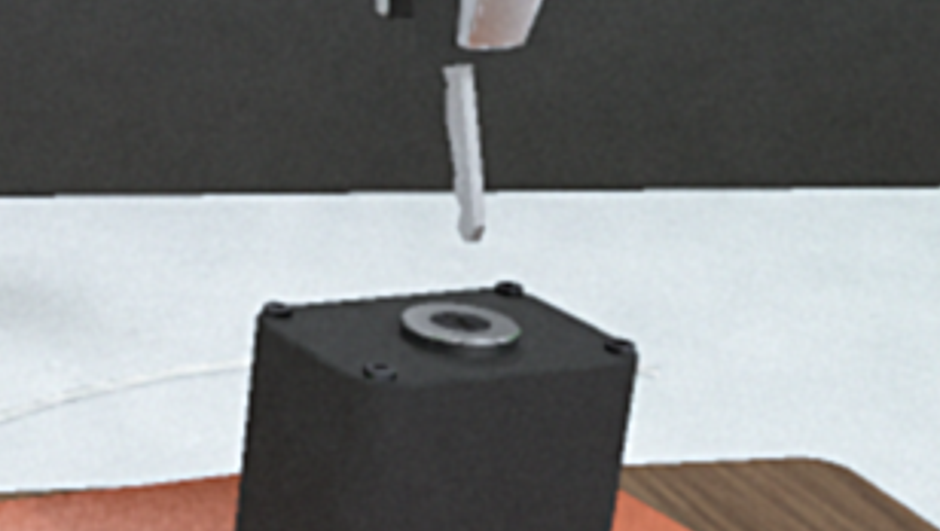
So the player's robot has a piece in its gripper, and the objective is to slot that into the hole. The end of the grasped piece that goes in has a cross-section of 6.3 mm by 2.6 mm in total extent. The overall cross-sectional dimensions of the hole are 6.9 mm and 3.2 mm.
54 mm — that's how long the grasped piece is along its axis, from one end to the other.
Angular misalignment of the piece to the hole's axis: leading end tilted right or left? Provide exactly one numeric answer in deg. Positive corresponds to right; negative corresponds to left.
12.6
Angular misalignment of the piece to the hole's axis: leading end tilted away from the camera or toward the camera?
Toward
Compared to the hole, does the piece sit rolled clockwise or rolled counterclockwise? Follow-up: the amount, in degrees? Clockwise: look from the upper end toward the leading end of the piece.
Unclear from this view: probably between 20.0° clockwise and 24.0° counterclockwise. A closer look or another angle would help.
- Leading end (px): (472, 242)
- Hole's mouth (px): (460, 321)
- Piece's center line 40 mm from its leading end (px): (453, 33)
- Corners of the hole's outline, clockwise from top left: (443, 317), (457, 315), (477, 326), (463, 328)
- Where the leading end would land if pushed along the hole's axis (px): (461, 324)
